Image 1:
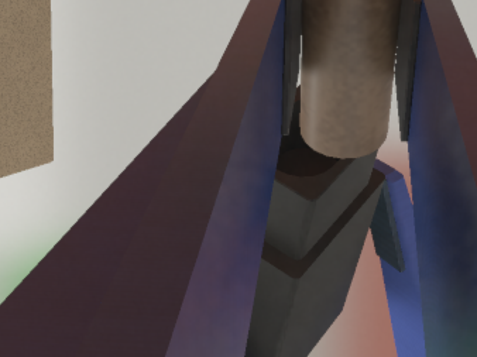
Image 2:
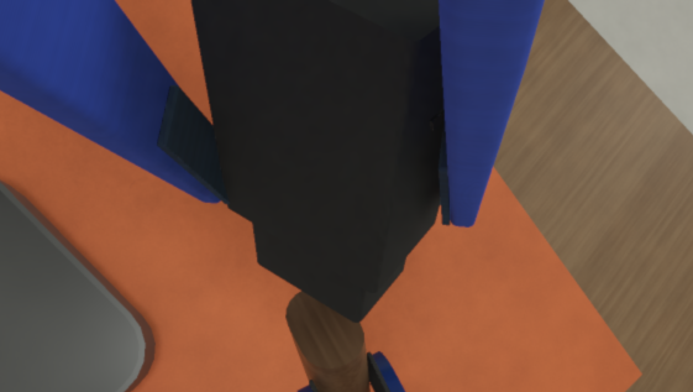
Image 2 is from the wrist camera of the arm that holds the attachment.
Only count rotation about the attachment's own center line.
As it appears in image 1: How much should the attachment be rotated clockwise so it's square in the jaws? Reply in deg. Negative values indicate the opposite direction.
23
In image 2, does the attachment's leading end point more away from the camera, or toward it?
away
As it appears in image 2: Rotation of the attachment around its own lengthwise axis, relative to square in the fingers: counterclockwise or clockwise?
clockwise
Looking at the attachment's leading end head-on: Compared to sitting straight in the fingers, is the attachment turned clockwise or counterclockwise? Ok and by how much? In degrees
counterclockwise, 23 deg
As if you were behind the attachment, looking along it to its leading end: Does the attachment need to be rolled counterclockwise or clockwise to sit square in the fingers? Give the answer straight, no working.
counterclockwise
